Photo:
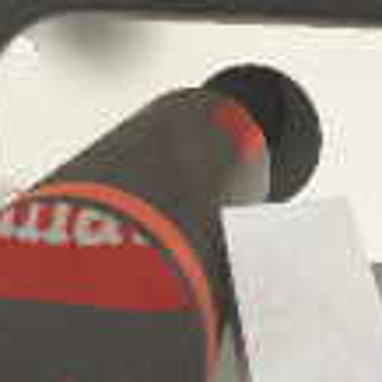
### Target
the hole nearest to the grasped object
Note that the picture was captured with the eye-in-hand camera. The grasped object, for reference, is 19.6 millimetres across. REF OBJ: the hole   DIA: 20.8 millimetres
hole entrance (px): (251, 136)
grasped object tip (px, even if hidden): (196, 162)
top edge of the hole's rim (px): (249, 63)
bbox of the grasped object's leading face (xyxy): [138, 101, 255, 225]
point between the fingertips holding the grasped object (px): (90, 269)
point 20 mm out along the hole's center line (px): (266, 154)
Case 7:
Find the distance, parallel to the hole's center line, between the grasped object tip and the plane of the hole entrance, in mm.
Hard to tell from nearly end-on: roughly 8 to 28 mm. A side view would settle it.
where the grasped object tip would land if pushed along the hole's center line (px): (189, 144)
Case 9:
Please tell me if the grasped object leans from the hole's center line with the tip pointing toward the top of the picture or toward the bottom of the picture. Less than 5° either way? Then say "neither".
neither
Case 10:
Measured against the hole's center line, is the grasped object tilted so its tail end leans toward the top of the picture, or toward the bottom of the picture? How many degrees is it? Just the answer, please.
down, 1°
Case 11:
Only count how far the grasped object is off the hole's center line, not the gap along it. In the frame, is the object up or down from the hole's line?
It's down from the line in the frame.
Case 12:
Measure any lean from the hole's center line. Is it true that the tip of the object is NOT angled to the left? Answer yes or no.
yes
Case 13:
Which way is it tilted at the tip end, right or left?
right
